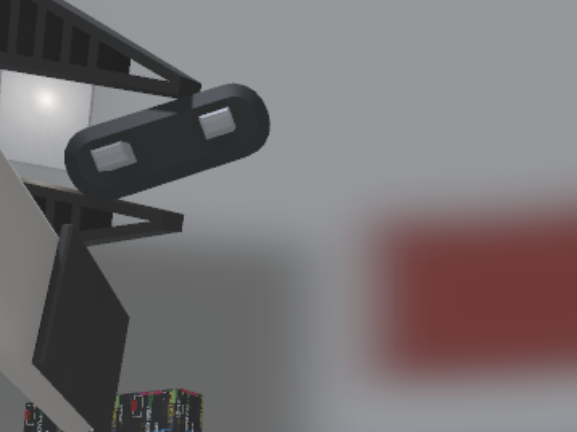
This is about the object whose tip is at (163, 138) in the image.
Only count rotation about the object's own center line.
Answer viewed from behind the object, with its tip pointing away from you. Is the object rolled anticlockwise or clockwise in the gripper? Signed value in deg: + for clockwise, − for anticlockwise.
+29
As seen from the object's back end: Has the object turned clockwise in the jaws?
Yes
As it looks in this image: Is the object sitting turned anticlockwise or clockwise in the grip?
Anticlockwise
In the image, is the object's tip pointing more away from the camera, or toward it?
Toward
